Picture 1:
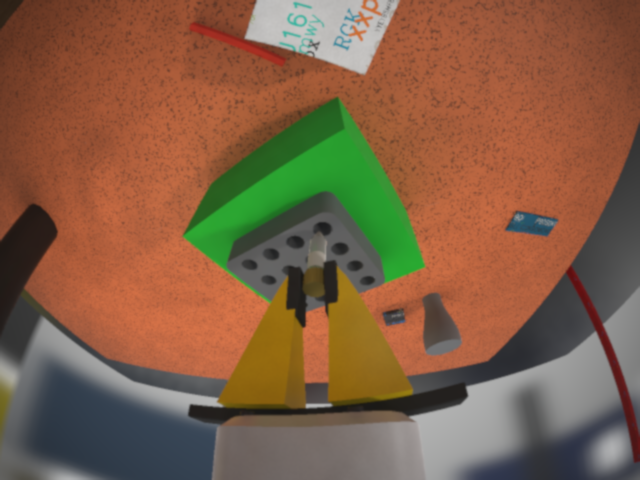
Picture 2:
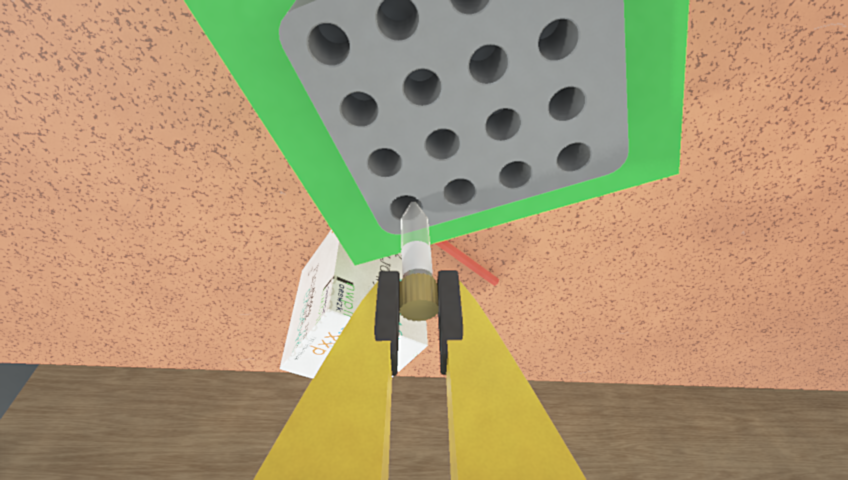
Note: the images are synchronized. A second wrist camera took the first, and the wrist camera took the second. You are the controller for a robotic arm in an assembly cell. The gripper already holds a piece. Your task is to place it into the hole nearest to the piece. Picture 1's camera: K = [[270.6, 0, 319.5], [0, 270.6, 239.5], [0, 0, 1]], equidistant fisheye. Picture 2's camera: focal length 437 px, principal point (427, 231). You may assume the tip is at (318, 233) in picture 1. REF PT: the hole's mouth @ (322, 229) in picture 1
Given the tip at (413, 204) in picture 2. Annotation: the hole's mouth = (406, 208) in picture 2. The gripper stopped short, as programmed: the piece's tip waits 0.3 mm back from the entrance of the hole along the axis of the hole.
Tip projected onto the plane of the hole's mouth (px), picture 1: (318, 232)
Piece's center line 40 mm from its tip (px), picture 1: (315, 281)
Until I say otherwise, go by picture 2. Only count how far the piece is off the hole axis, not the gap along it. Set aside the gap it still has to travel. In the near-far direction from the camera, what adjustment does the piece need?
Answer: Move it farther from the camera.
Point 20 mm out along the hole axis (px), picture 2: (407, 245)
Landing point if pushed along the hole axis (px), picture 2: (413, 203)
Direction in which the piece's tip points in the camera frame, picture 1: [0.04, -0.62, 0.79]
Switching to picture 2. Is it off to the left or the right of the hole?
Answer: right
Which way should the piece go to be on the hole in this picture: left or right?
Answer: left
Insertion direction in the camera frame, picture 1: [0.01, -0.70, 0.72]
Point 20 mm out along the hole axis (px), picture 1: (322, 253)
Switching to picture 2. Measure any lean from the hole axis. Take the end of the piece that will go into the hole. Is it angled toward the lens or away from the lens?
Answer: Toward the lens
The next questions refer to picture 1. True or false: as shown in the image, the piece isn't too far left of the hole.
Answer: False
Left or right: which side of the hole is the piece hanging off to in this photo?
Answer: left
